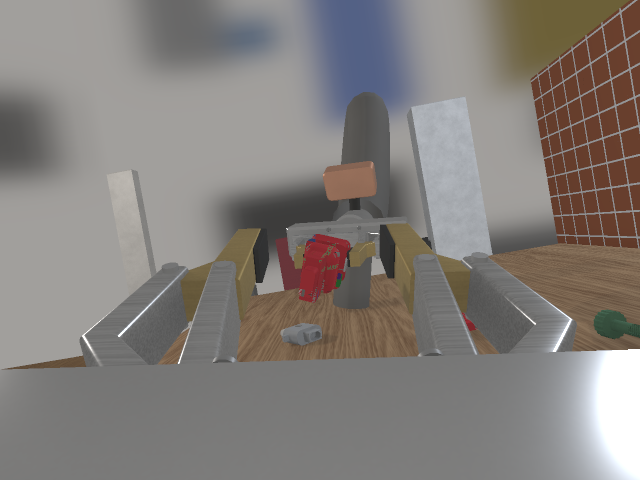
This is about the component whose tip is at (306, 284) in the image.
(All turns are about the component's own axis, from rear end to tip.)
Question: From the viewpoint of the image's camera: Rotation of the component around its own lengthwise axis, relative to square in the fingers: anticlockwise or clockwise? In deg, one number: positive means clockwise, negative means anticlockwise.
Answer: 16
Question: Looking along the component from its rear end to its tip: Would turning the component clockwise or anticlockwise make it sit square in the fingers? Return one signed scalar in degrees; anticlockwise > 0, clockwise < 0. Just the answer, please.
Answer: -16
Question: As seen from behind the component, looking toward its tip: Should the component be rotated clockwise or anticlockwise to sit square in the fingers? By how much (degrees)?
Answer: clockwise, 16°
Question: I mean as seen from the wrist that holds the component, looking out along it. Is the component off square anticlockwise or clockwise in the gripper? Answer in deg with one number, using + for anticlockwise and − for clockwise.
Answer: 16
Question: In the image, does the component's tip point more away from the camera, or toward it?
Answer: toward
